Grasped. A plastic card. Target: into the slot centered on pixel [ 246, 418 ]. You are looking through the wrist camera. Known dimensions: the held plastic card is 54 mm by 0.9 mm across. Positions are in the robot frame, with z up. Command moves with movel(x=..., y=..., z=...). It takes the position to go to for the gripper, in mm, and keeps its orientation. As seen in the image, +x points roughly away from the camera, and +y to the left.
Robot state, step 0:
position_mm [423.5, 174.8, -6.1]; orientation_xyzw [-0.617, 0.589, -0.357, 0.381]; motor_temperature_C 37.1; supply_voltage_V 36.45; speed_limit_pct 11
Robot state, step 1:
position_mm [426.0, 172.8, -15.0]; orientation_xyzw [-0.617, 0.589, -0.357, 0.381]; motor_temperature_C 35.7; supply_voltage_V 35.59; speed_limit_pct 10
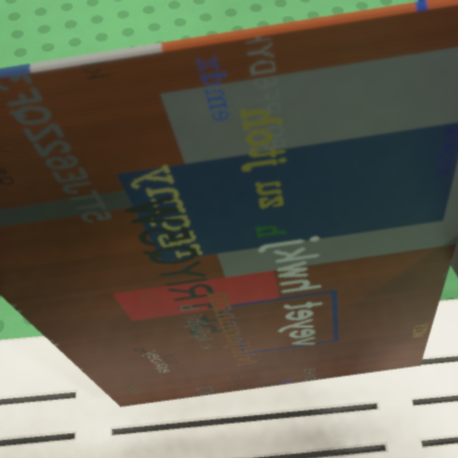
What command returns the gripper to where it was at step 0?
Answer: movel(x=423.5, y=174.8, z=-6.1)
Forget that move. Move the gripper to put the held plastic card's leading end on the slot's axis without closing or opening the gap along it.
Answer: movel(x=427.0, y=177.0, z=-15.0)
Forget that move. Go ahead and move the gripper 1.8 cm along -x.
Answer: movel(x=408.0, y=172.8, z=-15.0)
